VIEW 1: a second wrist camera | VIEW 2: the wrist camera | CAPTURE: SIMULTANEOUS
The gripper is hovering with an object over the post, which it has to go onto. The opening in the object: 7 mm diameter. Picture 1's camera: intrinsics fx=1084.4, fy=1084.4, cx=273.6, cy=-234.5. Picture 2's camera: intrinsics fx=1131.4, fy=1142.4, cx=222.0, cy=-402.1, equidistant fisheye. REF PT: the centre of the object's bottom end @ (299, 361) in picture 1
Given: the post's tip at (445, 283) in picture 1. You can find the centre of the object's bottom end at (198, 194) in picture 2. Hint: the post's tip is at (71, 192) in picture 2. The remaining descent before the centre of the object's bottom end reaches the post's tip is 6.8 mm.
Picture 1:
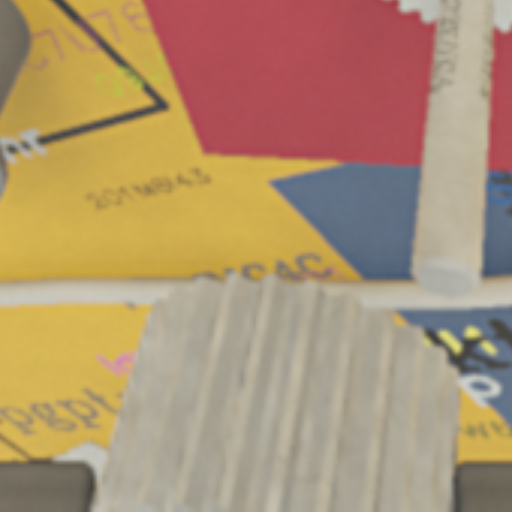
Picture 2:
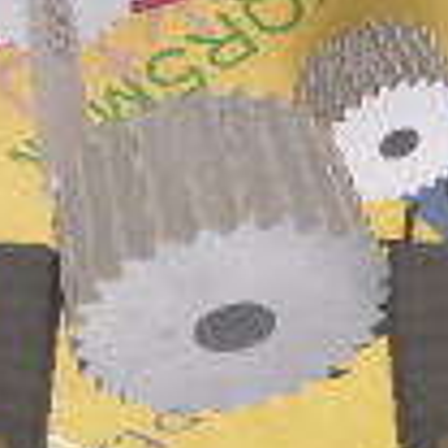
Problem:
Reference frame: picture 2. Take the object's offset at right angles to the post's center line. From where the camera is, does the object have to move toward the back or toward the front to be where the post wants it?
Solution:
back
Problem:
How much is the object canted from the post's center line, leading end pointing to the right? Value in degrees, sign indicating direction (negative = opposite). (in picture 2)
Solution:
0
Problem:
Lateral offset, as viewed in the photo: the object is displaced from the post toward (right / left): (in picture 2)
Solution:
Right
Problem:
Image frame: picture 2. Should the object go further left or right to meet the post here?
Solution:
left
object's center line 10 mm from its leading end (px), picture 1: (277, 490)
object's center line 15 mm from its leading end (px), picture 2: (231, 316)
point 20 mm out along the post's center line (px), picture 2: (94, 349)
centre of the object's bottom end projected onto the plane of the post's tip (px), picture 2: (185, 146)
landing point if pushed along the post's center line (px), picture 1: (313, 285)
